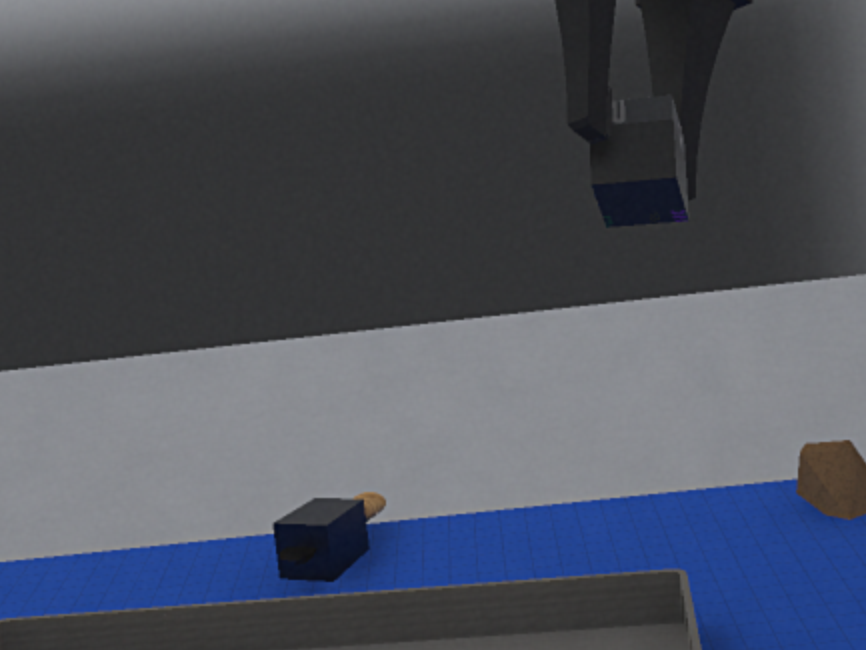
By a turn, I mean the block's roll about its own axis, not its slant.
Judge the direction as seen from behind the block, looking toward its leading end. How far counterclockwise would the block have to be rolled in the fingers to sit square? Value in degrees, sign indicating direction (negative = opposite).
-27
